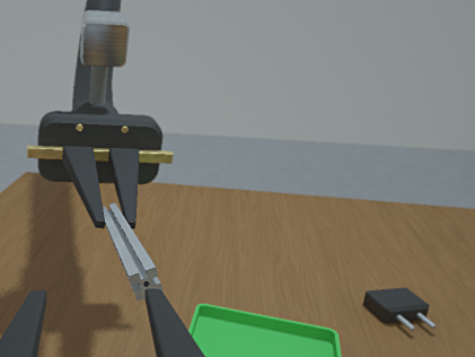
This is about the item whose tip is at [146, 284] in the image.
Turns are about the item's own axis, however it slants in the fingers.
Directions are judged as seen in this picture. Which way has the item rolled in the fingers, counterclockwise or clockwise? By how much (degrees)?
21 deg counterclockwise

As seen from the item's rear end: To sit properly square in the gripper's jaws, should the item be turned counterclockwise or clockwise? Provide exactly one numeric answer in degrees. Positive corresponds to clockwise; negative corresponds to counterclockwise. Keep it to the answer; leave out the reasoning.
-21

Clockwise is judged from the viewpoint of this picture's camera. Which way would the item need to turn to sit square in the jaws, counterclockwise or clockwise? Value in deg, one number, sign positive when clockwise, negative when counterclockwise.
21
